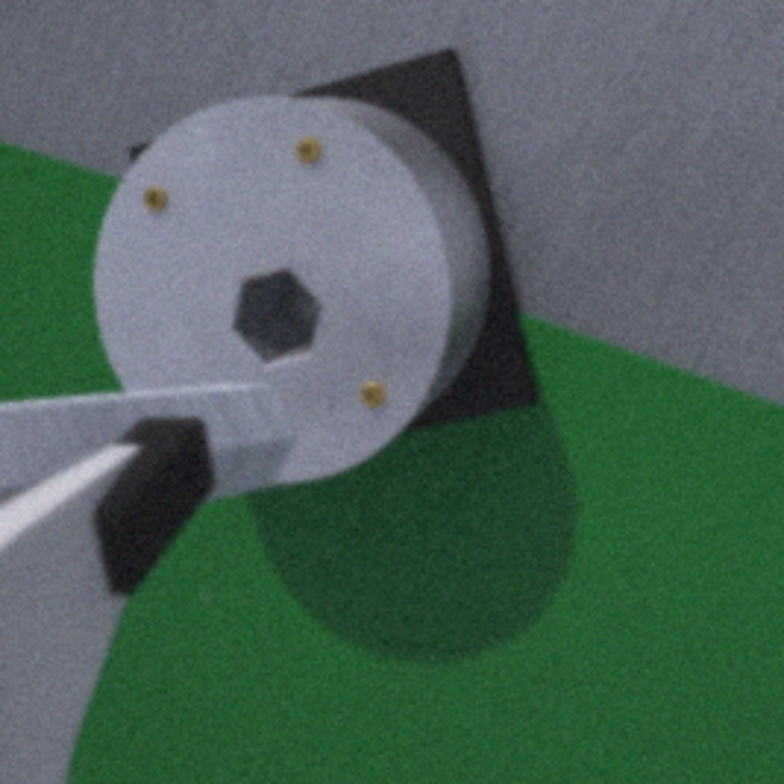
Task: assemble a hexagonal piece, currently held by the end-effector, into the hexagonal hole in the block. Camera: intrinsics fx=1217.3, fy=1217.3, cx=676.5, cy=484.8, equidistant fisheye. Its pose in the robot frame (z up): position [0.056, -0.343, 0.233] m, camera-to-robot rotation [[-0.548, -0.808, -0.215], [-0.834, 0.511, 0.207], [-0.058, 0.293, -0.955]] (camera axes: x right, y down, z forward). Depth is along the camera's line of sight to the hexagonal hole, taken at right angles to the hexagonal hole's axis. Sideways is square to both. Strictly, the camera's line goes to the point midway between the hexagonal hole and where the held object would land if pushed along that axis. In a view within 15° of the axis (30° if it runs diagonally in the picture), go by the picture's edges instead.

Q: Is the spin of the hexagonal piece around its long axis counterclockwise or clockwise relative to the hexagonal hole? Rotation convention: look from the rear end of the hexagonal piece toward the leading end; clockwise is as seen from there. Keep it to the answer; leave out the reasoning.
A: clockwise

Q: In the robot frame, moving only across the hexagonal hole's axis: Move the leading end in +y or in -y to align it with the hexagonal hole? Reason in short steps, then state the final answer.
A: Move down in the image ≈ -14.1 mm, along [-0.99, 0.13, 0.00]
Move away from the camera ≈ 6.4 mm, along [0.13, 0.99, 0.00]
y: -14.1 × 0.13 + 6.4 × 0.99 = 4.5 mm
=> +y

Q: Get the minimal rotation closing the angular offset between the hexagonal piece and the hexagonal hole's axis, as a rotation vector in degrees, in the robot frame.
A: [-2, -11, 0]

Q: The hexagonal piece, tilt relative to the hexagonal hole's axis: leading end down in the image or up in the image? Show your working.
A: Leading end at (249, 434)
50 mm back along its center line: (35, 470)
If it were straight, that would be at (73, 556)
The difference has a component of 94.1 px up in the image
At about 9.49 px/mm, that's 94.1 / 9.49 = 9.9 mm
Its rear end leans asin(9.9 / 50) = 11° that way, so its leading end points down in the image
=> down

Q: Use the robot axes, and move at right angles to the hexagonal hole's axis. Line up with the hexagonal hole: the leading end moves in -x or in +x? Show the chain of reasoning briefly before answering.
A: Move down in the image ≈ -14.1 mm, along [-0.99, 0.13, 0.00]
Move away from the camera ≈ 6.4 mm, along [0.13, 0.99, 0.00]
x: -14.1 × -0.99 + 6.4 × 0.13 = 14.8 mm
=> +x

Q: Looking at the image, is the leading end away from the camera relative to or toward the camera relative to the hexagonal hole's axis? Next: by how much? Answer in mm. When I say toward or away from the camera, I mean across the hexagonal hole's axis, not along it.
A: toward, 6.4 mm

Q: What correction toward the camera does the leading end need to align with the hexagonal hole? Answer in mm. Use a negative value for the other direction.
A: -6.4

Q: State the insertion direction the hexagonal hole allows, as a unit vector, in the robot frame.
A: [0.00, 0.00, -1.00]

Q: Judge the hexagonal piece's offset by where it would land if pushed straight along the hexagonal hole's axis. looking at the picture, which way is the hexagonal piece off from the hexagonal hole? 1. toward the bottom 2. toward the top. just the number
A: 1

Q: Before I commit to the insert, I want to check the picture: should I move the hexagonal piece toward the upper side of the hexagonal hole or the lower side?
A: Move it toward the upper side in the picture.
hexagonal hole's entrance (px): (275, 317)
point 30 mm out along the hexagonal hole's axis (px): (203, 351)
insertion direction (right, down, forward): [0.06, -0.29, 0.95]
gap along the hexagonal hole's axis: 41.7 mm
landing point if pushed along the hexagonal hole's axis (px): (341, 373)
